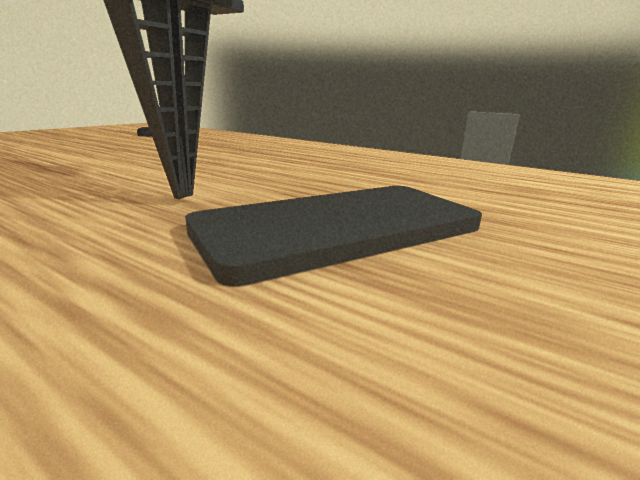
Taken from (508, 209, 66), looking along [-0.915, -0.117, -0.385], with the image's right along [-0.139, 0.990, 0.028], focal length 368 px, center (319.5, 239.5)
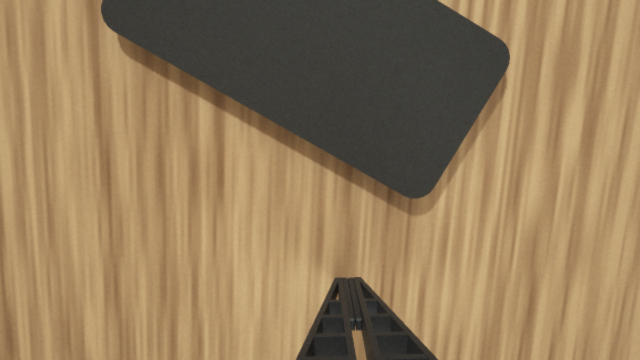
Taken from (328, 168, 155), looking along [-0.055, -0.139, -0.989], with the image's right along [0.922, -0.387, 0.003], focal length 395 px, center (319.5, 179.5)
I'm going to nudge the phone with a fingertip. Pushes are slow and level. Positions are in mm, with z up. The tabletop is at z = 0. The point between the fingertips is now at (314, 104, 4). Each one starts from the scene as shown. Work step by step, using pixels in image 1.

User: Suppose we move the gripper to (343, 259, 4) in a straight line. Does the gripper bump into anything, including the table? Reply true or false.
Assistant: Path of the gripper's tip: (183, 196) to (474, 235)
Height above the table: 4 mm to 4 mm
After 49 mm, a finger hits the phone at (256, 203).
Answer: true

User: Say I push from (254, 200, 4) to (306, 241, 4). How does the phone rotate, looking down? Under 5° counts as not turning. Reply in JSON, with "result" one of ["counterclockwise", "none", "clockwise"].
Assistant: Center of mass: (340, 221)
Path: (355, 182) to (423, 209)
Looking along the push, its line passes 53 mm left of the center of mass.
Pushing on the left turns it clockwise.
Answer: {"result": "clockwise"}

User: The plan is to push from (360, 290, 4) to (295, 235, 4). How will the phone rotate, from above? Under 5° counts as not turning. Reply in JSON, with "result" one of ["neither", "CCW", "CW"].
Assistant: Center of mass: (340, 221)
Path: (564, 257) to (411, 202)
Looking along the push, its line passes 55 mm right of the center of mass.
Pushing on the right turns it counterclockwise.
Answer: {"result": "CCW"}

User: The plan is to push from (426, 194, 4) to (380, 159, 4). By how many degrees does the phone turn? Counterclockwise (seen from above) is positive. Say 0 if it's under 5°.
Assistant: Center of mass: (340, 221)
Path: (299, 330) to (233, 251)
Looking along the push, its line passes 58 mm left of the center of mass.
Pushing on the left turns it clockwise.
Answer: -15

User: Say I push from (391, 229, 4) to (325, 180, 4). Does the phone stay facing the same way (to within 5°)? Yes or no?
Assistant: Center of mass: (340, 221)
Path: (416, 279) to (309, 212)
Looking along the push, its line passes 7 mm left of the center of mass.
Pushing on the left turns it clockwise.
Answer: No
